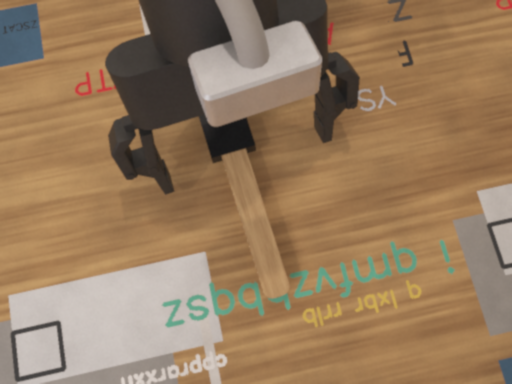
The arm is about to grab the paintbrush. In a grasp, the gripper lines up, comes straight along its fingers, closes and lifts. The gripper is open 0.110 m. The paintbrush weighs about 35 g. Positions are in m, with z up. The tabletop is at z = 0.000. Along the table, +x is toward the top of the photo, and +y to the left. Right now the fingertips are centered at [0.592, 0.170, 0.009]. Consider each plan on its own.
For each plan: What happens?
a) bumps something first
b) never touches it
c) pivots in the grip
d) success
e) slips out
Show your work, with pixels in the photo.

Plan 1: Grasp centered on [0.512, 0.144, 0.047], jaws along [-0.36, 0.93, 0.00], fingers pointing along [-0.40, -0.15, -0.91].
Open fingertips: [200, 301] and [371, 235]
Their height above the table: 0.047 m
Way in: clear.
Between the pads: nothing. They close 0.034 m short of it.
Answer: b

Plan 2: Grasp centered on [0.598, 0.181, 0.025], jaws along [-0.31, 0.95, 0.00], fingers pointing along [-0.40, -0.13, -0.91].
Open fingertips: [152, 167] and [305, 119]
Their height above the table: 0.025 m
Way in: clear.
Between the pads: nothing. They close 0.009 m short of it.
Answer: b
